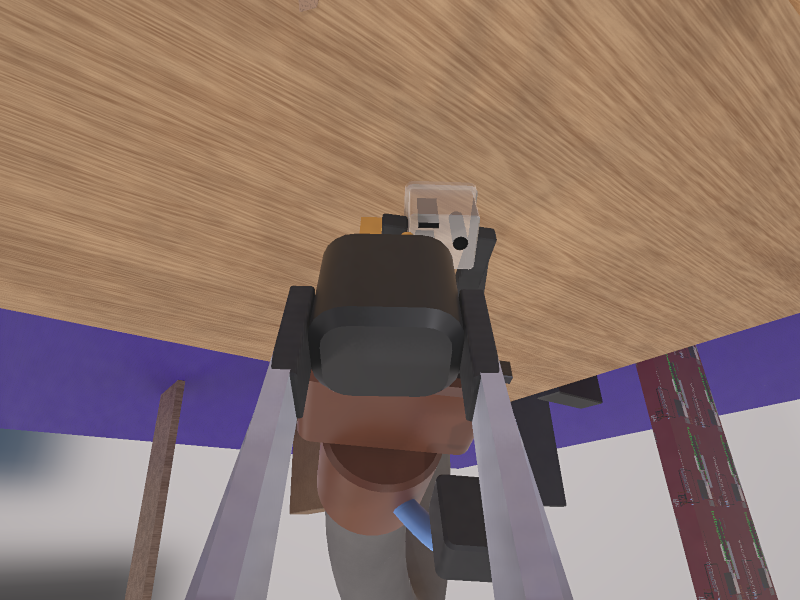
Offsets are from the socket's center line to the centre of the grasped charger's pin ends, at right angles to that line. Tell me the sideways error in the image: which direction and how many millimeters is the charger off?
Left, 17.4 mm
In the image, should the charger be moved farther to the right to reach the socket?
Yes
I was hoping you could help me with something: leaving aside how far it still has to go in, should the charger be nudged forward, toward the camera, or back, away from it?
back
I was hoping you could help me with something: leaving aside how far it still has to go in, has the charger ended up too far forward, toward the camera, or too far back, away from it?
forward
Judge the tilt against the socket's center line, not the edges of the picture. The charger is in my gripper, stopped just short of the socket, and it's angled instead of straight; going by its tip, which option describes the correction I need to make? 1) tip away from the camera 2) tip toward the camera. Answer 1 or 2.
1
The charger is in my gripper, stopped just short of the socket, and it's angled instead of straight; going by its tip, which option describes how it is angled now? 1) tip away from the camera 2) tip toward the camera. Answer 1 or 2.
2
